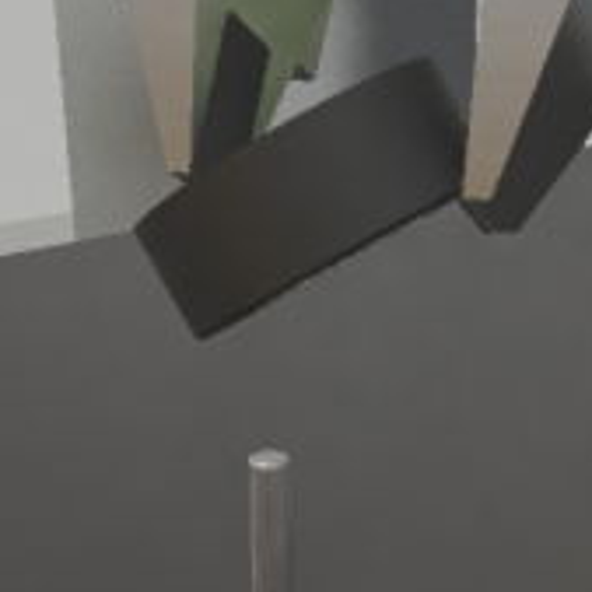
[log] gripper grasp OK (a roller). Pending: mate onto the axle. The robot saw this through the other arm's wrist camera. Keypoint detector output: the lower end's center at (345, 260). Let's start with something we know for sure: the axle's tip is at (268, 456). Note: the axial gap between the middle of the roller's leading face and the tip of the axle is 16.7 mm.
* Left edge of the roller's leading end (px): (198, 343)
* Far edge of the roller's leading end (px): (357, 256)
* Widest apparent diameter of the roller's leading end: 342 px
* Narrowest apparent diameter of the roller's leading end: 4 px
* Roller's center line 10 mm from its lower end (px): (308, 192)
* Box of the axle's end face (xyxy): [248, 449, 289, 464]
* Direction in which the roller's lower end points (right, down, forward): [0.48, 0.86, 0.19]
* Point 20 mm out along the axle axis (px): (263, 287)
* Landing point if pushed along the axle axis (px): (345, 381)
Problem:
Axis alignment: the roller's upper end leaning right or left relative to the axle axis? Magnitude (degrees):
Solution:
29° left
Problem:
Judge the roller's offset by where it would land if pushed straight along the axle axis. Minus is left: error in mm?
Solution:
9.9 mm
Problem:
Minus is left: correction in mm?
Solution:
-9.9 mm
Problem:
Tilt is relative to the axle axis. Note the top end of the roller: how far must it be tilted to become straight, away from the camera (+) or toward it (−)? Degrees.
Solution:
-14°
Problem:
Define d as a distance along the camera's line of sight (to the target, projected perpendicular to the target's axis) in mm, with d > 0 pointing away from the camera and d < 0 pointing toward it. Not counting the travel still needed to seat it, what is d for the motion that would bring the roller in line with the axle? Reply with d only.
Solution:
-28.6
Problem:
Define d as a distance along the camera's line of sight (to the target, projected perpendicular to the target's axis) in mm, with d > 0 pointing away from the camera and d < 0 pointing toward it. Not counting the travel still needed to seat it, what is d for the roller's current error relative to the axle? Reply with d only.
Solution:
28.6
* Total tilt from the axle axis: 32°
